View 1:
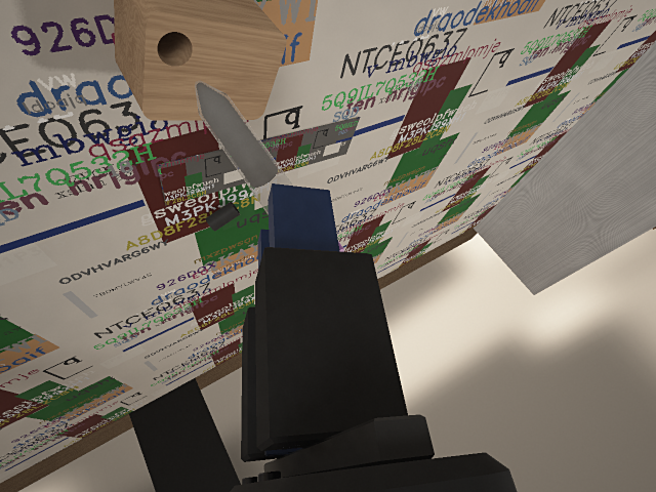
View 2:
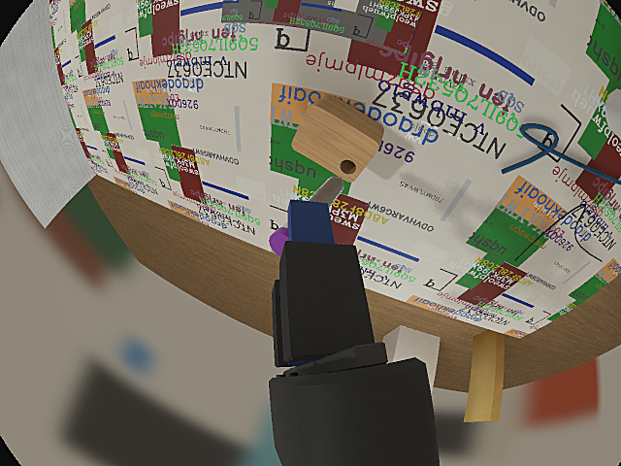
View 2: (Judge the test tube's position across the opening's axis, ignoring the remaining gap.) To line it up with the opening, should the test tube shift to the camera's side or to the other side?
the other side

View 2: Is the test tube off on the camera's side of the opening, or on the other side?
the camera's side

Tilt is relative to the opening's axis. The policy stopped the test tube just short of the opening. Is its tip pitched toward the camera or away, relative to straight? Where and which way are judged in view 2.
Its tip is pitched away from the camera.

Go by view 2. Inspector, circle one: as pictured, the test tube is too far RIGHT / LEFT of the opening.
Left

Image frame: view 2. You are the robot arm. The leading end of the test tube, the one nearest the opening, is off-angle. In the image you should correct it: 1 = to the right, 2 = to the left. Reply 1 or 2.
2

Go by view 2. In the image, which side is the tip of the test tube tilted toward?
Right

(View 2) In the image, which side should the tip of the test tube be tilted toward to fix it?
Left
